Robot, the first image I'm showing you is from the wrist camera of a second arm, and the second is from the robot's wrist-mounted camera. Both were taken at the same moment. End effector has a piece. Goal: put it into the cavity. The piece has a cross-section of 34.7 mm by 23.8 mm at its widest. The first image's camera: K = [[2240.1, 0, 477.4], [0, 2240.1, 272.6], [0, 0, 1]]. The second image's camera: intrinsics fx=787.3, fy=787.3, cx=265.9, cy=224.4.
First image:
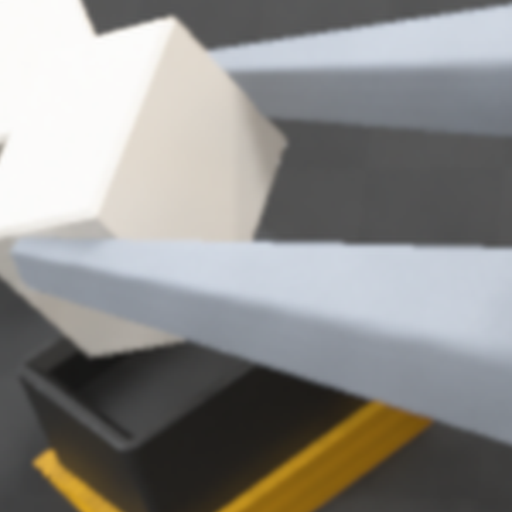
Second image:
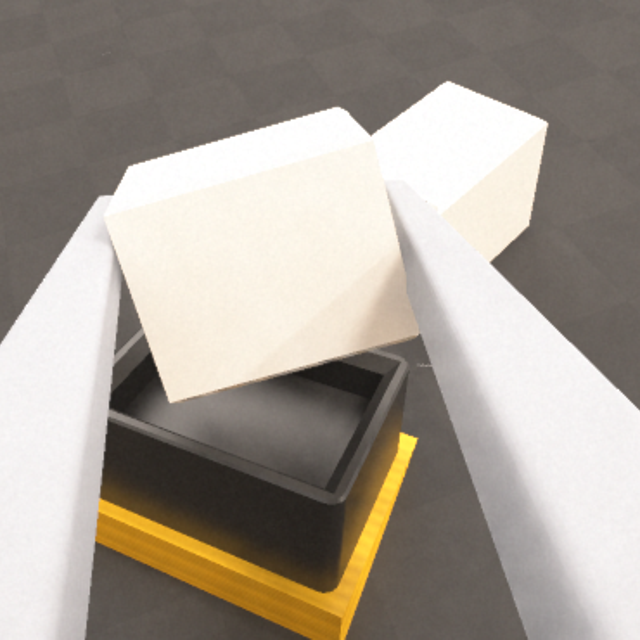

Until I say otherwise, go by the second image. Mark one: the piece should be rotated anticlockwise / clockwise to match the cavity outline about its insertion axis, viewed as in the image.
clockwise

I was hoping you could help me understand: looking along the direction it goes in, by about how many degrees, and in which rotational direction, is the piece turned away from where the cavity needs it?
30.3° counterclockwise

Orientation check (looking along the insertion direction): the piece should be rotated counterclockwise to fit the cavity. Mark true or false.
False

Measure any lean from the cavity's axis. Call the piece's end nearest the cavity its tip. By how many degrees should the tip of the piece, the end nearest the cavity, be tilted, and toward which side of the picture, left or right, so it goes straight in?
16.4° to the left

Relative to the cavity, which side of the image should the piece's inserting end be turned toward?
Left

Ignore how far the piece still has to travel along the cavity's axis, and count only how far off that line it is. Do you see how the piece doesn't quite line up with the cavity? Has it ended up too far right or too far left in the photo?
It's ended up too far right.

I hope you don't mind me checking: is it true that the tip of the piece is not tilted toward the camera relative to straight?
No

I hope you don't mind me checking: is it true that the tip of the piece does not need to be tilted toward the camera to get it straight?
Yes
